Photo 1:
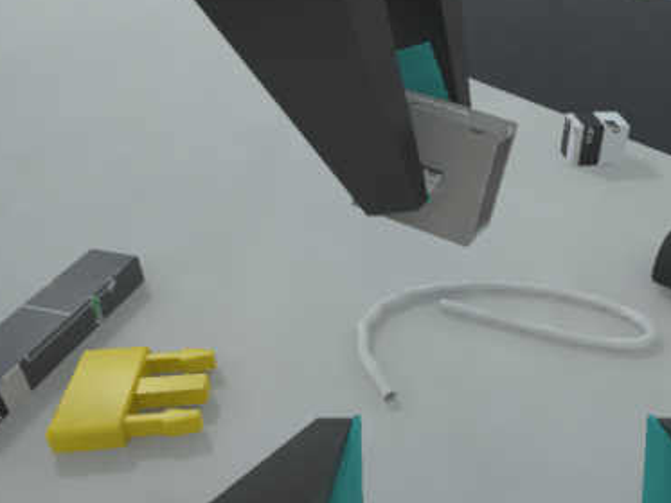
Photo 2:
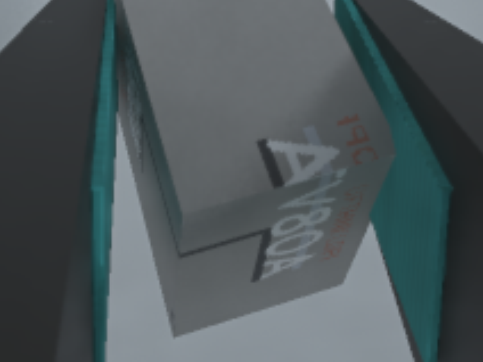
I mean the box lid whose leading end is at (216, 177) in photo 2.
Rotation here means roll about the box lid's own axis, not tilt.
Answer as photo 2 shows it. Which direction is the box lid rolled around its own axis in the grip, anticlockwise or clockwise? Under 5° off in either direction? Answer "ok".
anticlockwise
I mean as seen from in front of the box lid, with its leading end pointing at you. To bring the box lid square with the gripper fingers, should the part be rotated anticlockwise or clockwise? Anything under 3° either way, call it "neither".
anticlockwise
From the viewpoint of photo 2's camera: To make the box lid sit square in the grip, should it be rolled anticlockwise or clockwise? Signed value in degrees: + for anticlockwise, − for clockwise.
-14.8
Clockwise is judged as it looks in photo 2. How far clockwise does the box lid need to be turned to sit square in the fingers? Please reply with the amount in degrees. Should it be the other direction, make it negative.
+14.8
